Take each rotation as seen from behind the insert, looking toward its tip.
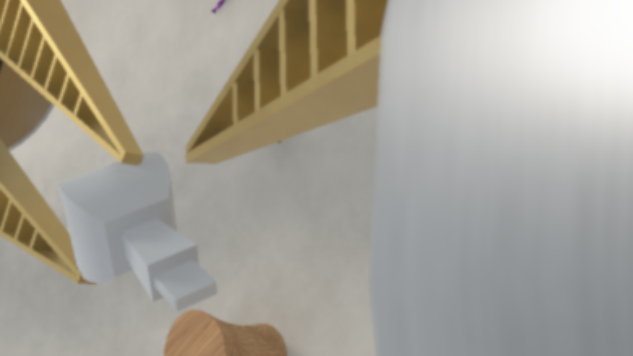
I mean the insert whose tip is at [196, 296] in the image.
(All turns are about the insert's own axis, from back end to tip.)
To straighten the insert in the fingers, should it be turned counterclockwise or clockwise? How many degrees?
counterclockwise, 31 degrees
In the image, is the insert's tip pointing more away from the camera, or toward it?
toward
